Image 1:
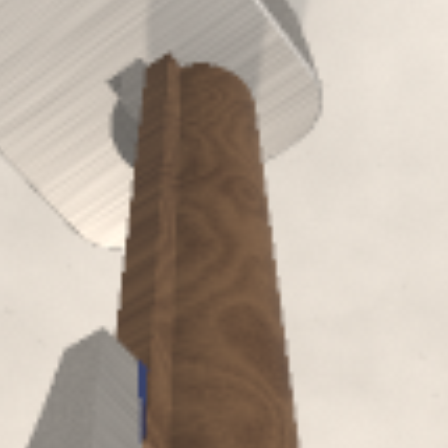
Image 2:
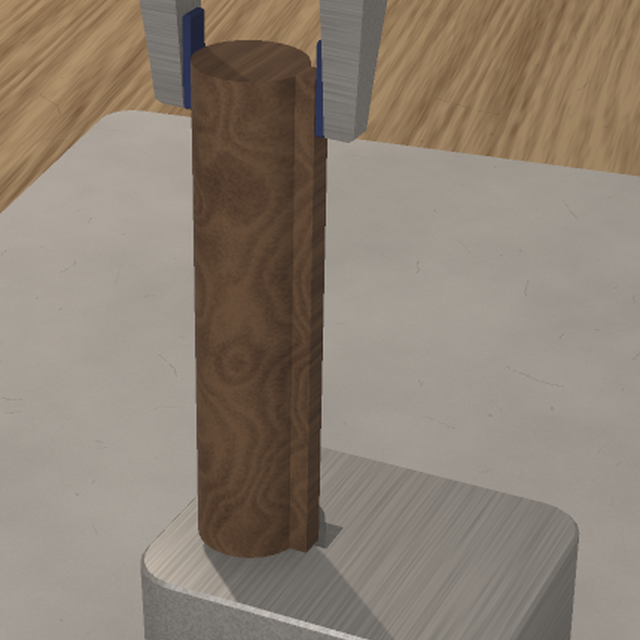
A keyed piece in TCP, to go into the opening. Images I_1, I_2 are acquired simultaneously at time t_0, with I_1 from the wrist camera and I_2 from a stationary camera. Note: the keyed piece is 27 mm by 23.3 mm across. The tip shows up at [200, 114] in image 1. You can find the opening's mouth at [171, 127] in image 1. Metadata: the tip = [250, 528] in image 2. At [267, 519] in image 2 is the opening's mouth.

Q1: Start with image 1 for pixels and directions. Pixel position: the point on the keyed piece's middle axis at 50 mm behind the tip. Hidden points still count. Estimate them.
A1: [202, 245]
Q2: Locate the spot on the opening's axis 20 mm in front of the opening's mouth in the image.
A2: [172, 172]
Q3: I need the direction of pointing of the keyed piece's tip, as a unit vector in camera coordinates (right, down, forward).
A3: [0.03, -0.46, 0.89]
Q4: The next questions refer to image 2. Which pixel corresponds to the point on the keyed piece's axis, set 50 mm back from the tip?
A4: [250, 329]
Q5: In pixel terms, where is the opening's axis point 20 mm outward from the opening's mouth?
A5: [265, 444]
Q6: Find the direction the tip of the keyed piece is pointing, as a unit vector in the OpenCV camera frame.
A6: [-0.04, 0.85, 0.52]
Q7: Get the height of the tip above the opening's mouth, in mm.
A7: 2 mm
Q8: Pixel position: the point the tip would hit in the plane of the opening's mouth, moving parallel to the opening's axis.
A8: [250, 536]
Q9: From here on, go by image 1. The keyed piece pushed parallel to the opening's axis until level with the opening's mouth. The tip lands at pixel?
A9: [200, 109]
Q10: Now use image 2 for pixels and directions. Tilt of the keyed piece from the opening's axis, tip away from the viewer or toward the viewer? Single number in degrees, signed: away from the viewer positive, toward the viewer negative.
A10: -0.8
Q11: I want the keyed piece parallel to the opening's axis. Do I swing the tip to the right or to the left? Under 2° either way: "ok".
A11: ok
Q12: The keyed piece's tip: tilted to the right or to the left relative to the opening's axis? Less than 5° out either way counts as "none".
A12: none
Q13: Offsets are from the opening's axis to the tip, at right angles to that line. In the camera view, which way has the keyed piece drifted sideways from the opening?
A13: To the left
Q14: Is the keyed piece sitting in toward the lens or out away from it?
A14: in
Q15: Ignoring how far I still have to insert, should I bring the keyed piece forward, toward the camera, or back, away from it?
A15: I should bring it back.
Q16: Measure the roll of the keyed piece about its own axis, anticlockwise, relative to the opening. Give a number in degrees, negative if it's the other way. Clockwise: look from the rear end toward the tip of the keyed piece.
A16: -0.9
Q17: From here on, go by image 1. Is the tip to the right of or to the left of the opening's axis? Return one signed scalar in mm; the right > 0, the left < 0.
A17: 6
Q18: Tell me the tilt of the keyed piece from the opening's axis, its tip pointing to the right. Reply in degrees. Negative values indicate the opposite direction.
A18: 1.3
